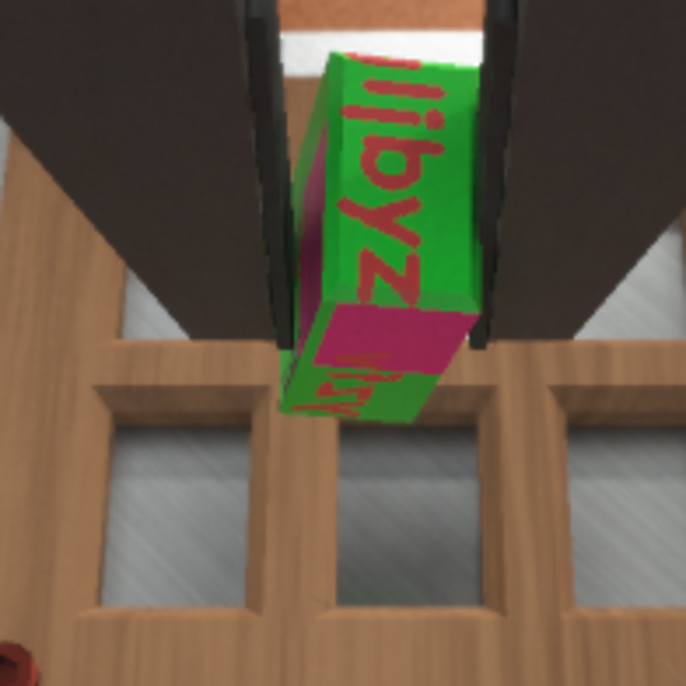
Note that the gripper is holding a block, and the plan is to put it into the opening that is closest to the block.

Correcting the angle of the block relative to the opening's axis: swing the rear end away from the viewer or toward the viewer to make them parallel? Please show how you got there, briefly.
Lower end at [346, 314]
20 mm back along its center line: [393, 205]
If it were straight, that would be at [341, 144]
The difference has a component of 52.7 px toward the viewer
At about 12.17 px/mm, that's 52.7 / 12.17 = 4.3 mm
Its rear end leans asin(4.3 / 20) = 12° that way, so its lower end points away from the viewer
=> away

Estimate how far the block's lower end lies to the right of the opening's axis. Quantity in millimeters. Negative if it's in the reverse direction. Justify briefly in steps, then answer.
Lower end at [346, 314], opening at [409, 497]
Gap along the axis ≈ 32.0 mm
Pushed straight in, it lands at [352, 508]
Its miss has a component of 56.7 px to the left
Scale that way ≈ 10.82 px/mm
Offset = 56.7 / 10.82 = 5.2 mm
=> -5.2

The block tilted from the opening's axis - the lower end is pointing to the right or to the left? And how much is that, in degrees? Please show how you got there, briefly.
Lower end at [346, 314]
20 mm back along its center line: [393, 205]
If it were straight, that would be at [341, 144]
The difference has a component of 52.5 px to the right
At about 15.22 px/mm, that's 52.5 / 15.22 = 3.4 mm
Its rear end leans asin(3.4 / 20) = 10° that way, so its lower end points to the left
=> 10 degrees left

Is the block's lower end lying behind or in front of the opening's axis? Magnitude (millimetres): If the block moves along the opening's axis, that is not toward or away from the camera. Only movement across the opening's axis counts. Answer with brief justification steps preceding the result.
Lower end at [346, 314], opening at [409, 497]
Gap along the axis ≈ 32.0 mm
Pushed straight in, it lands at [352, 508]
Its miss has a component of 11.5 px toward the viewer
Scale that way ≈ 9.57 px/mm
Offset = 11.5 / 9.57 = 1.2 mm
=> 1.2 mm in front
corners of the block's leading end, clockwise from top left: [295, 216], [401, 225], [398, 414], [289, 406]
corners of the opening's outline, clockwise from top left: [337, 401], [479, 401], [485, 598], [334, 598]
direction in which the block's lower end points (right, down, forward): [-0.17, 0.25, 0.95]
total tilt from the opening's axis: 16 degrees
